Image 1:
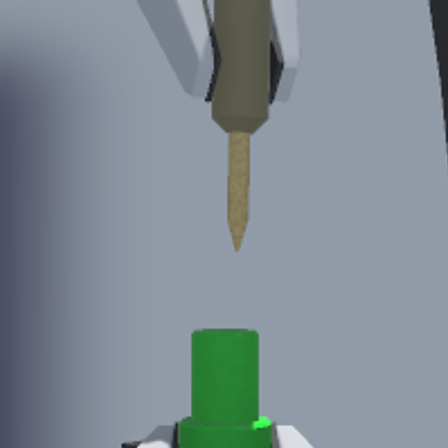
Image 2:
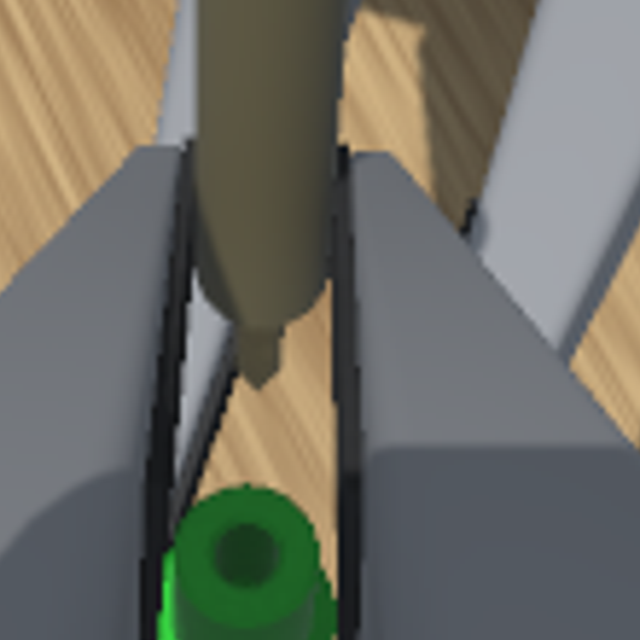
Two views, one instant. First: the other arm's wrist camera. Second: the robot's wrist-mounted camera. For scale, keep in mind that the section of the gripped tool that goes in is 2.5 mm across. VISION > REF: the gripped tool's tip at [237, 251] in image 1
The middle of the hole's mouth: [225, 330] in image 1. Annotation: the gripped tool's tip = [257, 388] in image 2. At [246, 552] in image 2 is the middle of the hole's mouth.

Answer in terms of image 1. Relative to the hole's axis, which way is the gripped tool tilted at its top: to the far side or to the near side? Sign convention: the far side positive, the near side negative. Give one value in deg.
-1
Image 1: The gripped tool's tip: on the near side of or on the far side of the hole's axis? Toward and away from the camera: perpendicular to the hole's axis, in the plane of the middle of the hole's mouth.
Near side
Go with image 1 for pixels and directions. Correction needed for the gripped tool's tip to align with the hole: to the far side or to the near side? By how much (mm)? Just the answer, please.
Far side, 5.5 mm
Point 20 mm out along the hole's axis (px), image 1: [225, 160]
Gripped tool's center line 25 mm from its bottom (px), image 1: [241, 31]
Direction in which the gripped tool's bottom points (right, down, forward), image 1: [-0.02, 1.00, 0.00]
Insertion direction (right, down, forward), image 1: [0.00, 1.00, -0.01]
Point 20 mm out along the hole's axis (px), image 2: [258, 415]
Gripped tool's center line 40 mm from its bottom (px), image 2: [270, 19]
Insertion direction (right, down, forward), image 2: [-0.05, 0.55, 0.84]
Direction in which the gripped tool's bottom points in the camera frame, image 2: [-0.04, 0.56, 0.83]
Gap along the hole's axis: 9.4 mm
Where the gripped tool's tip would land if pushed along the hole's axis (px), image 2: [252, 452]
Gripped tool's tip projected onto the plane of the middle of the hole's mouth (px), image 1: [237, 334]
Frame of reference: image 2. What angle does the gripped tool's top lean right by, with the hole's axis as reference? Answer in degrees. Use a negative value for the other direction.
-1
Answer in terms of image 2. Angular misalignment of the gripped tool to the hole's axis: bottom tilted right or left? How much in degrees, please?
Right, 1 deg
